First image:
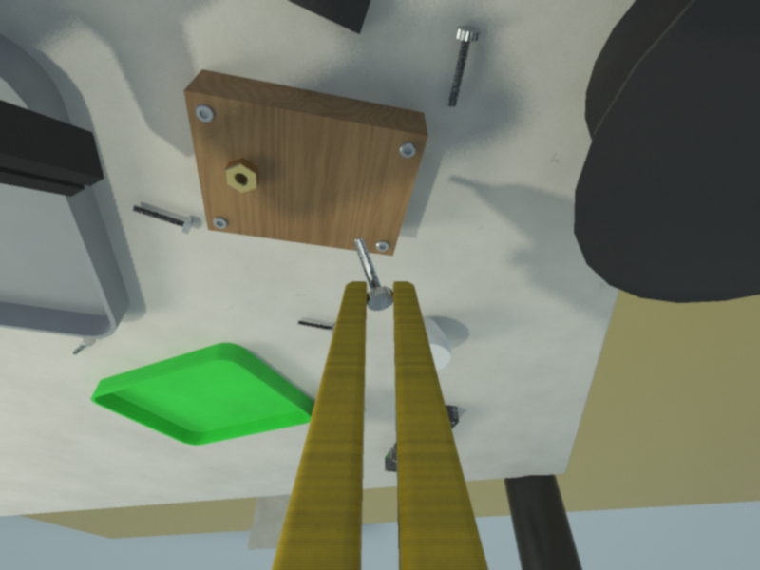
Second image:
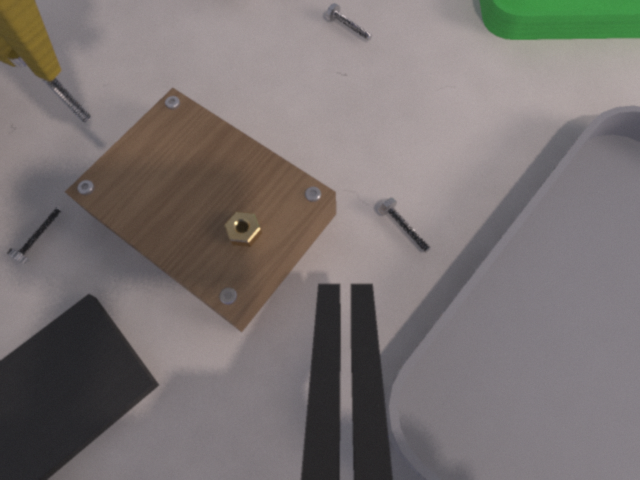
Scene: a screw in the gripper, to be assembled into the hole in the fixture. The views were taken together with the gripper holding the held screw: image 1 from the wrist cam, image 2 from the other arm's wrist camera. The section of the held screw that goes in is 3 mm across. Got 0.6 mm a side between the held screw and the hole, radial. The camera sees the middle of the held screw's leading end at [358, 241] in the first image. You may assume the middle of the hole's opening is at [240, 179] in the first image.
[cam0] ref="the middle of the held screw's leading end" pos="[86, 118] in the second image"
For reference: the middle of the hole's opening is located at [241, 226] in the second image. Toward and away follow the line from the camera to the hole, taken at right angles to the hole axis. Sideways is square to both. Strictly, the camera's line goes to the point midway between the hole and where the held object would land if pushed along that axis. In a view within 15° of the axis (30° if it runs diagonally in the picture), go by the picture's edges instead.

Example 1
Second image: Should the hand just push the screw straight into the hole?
No. Tilt the screw's tail end 6° right and 15° towards the camera, pivoting on its leading end. Shift the screw 20.2 mm right and 36.3 mm towards the camera. Then slide it straight in.
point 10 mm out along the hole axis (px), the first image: [233, 196]
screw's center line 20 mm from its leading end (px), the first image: [378, 294]
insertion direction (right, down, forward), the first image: [0.00, -0.74, 0.68]
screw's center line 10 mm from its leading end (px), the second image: [60, 90]
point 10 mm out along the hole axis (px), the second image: [235, 212]
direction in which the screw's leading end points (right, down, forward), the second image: [0.27, 0.50, 0.82]
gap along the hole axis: 32.0 mm
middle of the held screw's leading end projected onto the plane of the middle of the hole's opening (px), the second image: [133, 177]
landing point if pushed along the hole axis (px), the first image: [362, 179]
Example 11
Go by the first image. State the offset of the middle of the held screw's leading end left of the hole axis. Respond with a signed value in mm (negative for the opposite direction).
-39.1
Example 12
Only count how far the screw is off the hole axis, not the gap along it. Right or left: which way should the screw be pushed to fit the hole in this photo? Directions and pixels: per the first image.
It should be pushed to the left.
